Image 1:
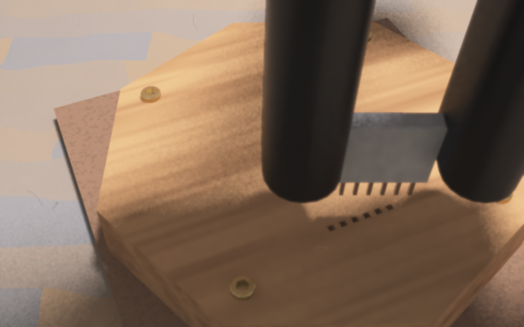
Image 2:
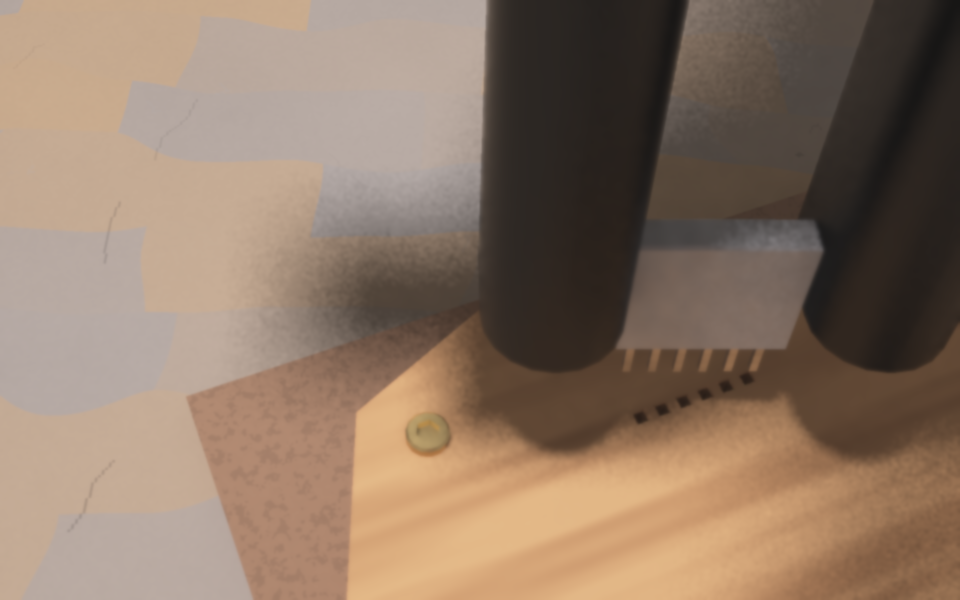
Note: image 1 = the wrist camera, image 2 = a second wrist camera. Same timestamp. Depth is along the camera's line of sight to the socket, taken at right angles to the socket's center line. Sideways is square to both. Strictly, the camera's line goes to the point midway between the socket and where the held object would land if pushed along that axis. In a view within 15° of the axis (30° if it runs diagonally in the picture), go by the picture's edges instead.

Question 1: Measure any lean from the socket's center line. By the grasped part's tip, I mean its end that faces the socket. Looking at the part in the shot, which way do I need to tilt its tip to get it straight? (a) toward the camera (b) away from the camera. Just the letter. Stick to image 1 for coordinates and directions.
a

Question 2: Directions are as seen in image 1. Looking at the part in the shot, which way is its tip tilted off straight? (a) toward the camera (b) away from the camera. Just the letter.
b

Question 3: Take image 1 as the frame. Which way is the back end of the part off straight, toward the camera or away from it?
Toward the camera, by 4.7°.

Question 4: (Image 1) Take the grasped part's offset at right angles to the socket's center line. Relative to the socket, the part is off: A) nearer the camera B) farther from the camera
B

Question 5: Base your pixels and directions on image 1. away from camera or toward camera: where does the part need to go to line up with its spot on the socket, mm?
toward camera, 0.7 mm

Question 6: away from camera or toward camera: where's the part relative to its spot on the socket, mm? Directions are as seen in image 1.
away from camera, 0.7 mm

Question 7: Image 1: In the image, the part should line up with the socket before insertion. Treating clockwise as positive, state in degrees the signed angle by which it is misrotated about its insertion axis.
+22.2°

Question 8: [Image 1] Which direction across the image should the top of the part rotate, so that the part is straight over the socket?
Left

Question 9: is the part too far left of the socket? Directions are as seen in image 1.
no

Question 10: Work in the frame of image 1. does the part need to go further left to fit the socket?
yes
